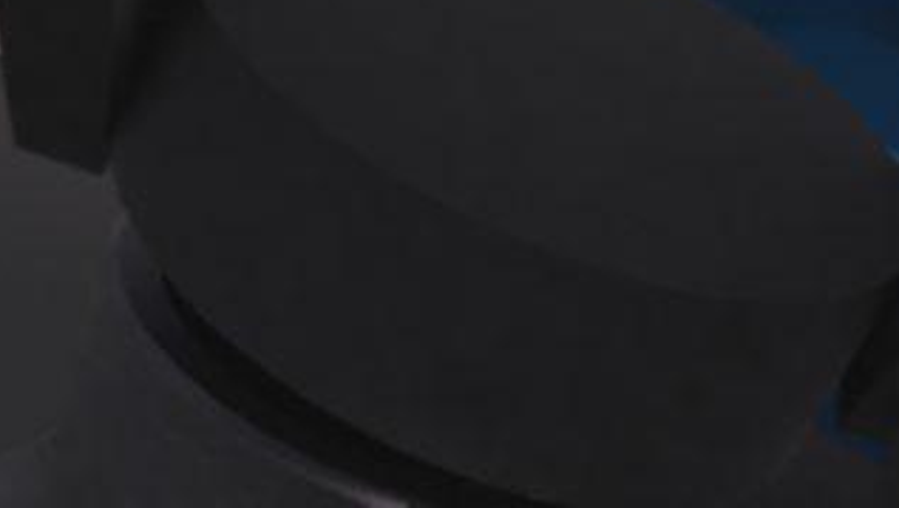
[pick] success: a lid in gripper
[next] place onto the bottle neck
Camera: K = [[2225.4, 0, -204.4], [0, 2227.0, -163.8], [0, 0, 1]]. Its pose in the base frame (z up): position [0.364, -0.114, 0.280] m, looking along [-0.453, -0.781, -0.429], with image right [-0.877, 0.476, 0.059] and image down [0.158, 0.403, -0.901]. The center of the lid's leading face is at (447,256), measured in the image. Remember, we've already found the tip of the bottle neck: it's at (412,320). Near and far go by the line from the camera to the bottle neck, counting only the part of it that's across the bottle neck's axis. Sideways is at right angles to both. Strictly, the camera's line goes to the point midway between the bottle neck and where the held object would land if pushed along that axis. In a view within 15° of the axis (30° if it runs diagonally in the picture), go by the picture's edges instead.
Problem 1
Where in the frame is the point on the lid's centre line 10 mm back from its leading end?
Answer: (504,139)

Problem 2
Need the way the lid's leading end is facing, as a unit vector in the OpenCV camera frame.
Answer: [-0.26, 0.87, 0.42]

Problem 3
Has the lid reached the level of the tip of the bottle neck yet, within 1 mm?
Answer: no

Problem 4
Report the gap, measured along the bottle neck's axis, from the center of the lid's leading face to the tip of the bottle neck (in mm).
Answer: 6.8

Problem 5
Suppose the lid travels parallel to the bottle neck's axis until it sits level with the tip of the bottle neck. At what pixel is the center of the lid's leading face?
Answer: (421,337)

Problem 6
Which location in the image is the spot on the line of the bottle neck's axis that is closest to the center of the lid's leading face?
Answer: (438,240)

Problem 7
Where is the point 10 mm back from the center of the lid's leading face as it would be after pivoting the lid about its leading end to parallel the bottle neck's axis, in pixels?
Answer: (488,131)

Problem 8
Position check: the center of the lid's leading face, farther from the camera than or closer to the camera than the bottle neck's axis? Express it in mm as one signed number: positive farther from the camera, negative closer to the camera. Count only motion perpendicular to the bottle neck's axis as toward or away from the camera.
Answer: -1.8

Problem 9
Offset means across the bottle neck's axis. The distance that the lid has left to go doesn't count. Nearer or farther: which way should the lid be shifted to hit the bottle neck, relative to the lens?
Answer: Farther

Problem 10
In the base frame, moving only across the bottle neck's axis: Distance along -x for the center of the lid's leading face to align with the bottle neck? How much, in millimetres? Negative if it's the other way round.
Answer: 0.8

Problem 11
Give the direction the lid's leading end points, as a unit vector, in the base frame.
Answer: [0.17, -0.10, -0.98]

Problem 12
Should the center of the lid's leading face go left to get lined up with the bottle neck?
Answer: yes

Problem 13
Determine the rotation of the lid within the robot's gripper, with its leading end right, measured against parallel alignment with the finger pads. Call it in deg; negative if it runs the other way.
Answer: -6.3

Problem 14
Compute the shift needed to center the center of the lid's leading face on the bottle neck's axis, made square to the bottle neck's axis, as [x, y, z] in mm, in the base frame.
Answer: [-0.8, -1.8, -0.1]

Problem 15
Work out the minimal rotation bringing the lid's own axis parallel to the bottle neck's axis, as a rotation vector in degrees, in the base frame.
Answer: [6, 3, 1]

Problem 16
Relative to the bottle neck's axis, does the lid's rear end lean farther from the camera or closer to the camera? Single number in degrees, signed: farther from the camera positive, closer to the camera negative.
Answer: -1.5

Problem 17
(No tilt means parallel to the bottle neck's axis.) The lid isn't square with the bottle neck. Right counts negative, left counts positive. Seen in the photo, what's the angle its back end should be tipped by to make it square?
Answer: 6.3°

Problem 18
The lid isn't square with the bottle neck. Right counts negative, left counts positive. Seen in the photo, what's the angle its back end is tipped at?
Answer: -6.3°

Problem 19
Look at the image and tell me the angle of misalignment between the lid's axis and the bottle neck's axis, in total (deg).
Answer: 6.5
